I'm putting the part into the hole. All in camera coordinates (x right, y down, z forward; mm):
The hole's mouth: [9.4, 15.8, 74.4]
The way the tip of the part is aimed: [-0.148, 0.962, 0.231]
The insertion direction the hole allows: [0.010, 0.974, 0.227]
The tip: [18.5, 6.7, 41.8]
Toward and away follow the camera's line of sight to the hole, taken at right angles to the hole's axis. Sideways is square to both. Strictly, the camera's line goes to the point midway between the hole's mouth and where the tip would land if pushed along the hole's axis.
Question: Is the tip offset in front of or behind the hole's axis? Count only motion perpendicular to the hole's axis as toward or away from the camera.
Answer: In front

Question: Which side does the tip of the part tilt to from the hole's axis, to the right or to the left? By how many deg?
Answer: Left, 9°

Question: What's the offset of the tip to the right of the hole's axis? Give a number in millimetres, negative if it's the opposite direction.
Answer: 16.2
